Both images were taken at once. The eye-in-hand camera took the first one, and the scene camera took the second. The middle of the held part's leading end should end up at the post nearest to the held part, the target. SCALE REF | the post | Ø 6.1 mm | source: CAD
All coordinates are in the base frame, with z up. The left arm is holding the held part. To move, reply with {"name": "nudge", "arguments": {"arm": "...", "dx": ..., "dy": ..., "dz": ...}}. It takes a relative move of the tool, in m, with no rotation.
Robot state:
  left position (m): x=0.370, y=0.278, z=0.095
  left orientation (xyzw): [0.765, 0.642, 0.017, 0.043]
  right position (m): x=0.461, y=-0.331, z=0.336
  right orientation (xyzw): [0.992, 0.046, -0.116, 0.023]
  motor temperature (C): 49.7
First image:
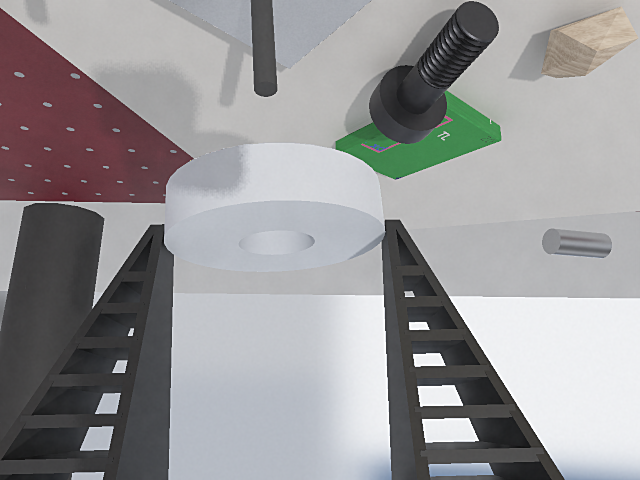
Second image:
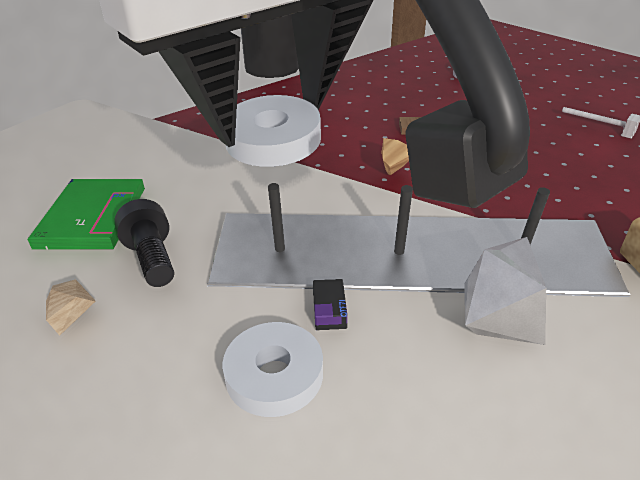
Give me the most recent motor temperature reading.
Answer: 49.7 C
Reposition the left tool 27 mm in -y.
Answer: {"name": "nudge", "arguments": {"arm": "left", "dx": 0.000, "dy": -0.027, "dz": 0.000}}
